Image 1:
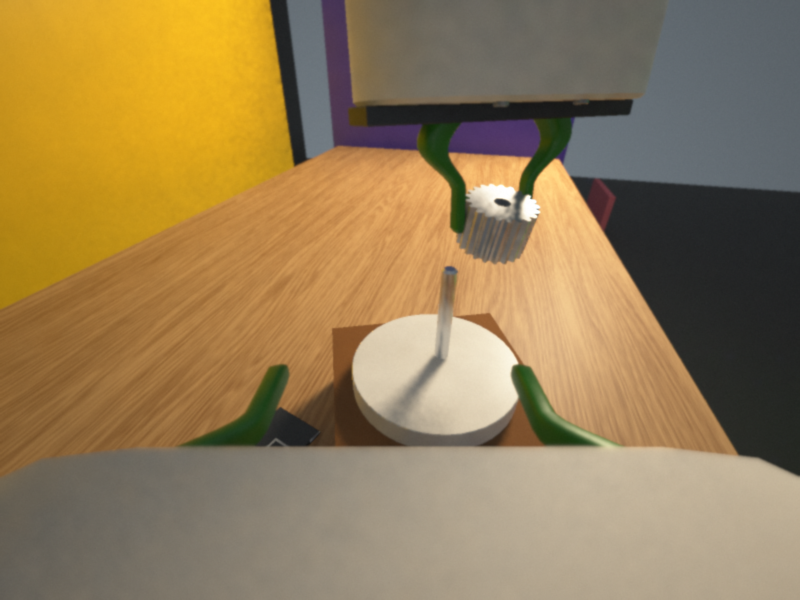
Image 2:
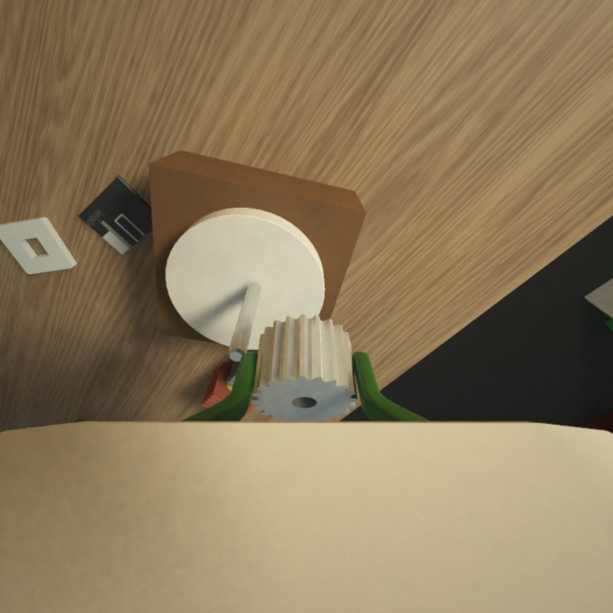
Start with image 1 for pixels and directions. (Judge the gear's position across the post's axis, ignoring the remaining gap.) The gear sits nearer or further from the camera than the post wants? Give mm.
Further, 23 mm.
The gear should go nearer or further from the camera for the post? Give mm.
Nearer, 23 mm.
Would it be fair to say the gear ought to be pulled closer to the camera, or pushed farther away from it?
pulled
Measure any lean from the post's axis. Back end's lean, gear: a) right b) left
a
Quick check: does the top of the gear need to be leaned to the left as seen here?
Yes.
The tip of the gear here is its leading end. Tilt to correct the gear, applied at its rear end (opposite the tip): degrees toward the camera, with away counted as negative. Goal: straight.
-10°
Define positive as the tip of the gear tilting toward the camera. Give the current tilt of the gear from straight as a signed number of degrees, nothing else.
-10
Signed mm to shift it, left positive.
15 mm
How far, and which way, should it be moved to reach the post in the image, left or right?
15 mm left
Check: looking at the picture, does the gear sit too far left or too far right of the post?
Too far right
